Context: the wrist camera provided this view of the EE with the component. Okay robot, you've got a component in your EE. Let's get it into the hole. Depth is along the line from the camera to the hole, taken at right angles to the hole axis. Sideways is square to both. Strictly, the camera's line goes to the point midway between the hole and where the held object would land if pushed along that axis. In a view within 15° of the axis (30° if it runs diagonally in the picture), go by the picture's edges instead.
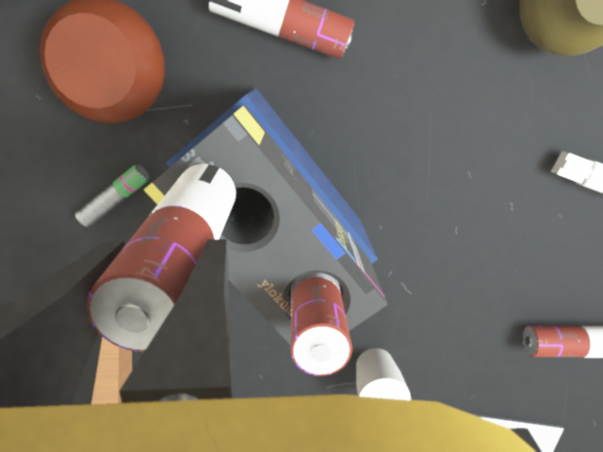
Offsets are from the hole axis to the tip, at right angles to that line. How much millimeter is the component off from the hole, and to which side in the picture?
14 mm to the left
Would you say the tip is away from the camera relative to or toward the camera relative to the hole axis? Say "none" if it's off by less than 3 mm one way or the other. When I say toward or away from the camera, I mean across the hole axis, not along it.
toward
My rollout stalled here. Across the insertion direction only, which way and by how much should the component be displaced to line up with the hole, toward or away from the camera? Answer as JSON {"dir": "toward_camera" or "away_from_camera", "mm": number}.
{"dir": "away_from_camera", "mm": 5}
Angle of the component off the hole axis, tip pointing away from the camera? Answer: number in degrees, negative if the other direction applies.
-6
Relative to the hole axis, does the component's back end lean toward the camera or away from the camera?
away
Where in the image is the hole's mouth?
[243, 218]
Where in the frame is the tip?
[206, 191]
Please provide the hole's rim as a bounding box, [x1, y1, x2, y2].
[212, 188, 273, 246]
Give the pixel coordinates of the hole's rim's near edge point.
[256, 192]
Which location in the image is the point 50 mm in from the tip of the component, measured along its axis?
[158, 273]
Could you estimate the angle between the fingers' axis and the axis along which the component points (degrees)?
5°
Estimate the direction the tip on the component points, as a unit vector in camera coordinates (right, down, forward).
[0.02, -0.43, 0.90]
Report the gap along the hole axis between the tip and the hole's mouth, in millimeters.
5 mm
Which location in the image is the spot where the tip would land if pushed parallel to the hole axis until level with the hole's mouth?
[209, 187]
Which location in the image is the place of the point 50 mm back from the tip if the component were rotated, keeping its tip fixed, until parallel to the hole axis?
[164, 252]
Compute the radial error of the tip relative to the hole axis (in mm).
15 mm
